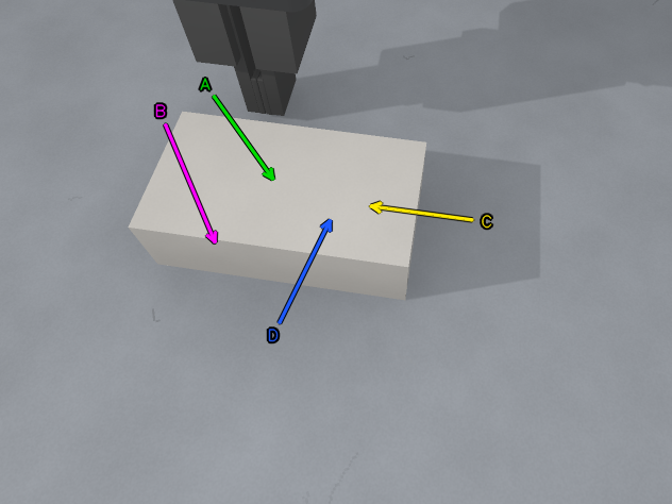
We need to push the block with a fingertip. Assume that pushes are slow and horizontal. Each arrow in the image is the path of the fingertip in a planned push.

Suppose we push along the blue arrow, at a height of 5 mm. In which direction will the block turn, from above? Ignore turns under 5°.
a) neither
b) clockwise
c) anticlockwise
c
